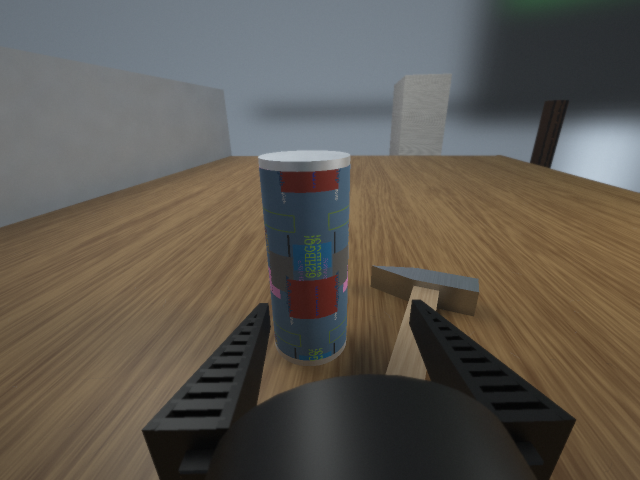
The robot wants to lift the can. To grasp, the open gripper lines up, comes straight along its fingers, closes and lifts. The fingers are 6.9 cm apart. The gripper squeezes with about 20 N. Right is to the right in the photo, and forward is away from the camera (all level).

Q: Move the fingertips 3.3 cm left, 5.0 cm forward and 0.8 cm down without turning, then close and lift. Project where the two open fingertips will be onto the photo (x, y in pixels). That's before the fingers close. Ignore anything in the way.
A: (231, 278) and (337, 276)

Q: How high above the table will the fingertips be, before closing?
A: 5.7 cm

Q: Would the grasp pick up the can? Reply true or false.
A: false
